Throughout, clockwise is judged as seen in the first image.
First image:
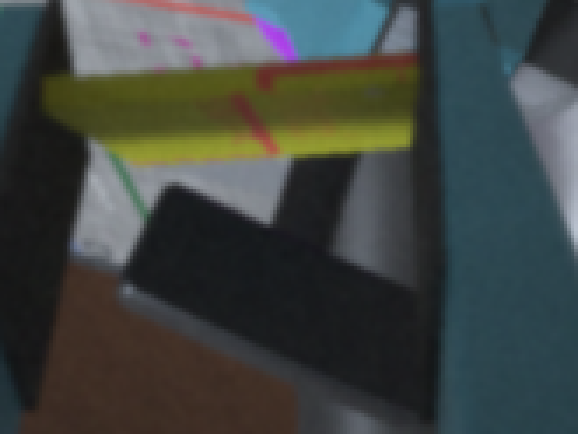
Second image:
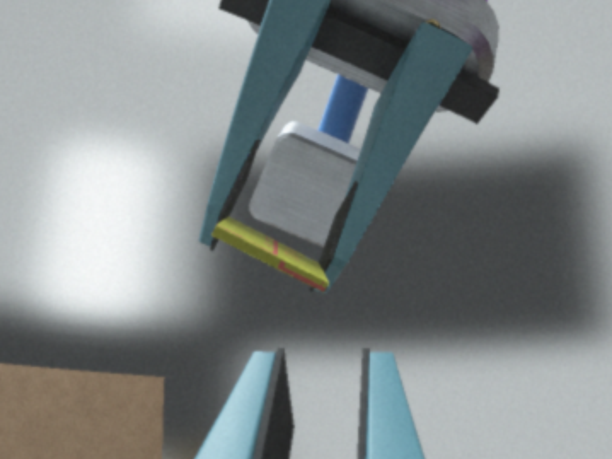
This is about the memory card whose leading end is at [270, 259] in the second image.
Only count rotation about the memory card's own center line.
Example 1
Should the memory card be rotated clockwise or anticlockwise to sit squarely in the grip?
Clockwise

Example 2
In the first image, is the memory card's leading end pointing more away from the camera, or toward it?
Away
